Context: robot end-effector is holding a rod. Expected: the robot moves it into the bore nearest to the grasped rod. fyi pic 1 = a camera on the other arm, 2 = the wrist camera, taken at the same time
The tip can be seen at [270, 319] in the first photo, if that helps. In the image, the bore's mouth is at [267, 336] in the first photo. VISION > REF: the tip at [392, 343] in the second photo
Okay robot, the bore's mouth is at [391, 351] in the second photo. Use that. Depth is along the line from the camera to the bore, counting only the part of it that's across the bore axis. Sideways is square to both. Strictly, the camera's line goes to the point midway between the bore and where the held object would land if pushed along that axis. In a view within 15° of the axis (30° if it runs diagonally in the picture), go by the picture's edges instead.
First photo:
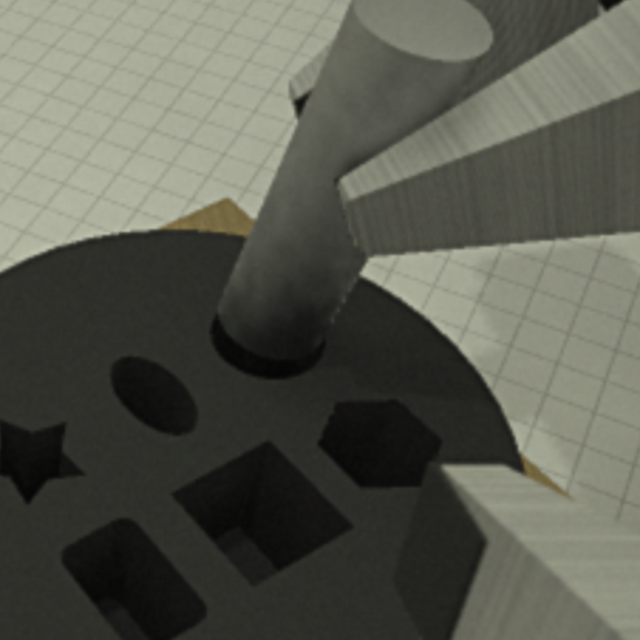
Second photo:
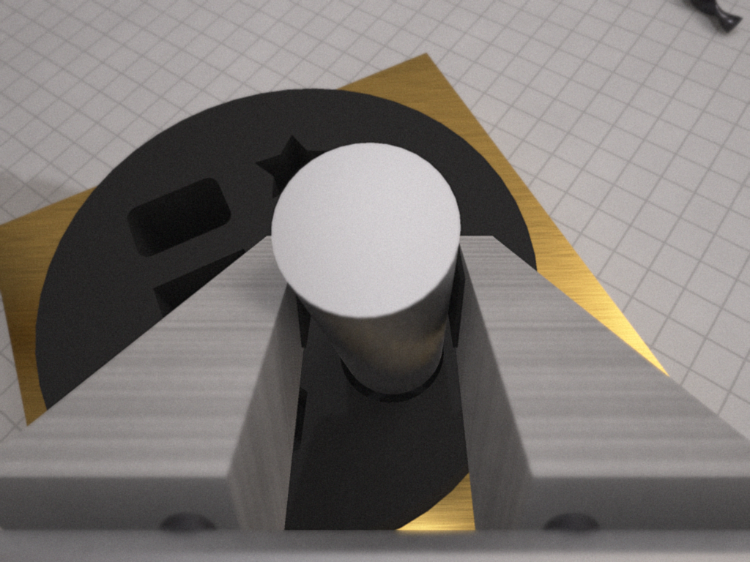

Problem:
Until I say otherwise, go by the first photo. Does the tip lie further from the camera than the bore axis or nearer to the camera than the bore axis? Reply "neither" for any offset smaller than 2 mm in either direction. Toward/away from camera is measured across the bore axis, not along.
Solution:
neither

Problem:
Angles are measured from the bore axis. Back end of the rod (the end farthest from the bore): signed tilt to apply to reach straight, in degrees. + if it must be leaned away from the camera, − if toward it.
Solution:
-3°

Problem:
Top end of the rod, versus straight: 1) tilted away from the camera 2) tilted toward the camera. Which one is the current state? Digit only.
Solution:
1

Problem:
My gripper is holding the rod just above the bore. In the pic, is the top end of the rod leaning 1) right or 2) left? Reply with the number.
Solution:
1

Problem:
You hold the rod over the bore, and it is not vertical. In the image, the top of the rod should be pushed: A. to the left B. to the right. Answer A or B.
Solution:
A
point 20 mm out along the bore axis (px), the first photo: [286, 276]
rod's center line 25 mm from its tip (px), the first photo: [310, 240]
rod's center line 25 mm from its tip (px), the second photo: [386, 320]
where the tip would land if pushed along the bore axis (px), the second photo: [393, 350]
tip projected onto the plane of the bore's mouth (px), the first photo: [266, 335]

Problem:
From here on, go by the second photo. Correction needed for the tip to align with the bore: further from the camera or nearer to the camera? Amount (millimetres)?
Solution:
nearer, 0.1 mm
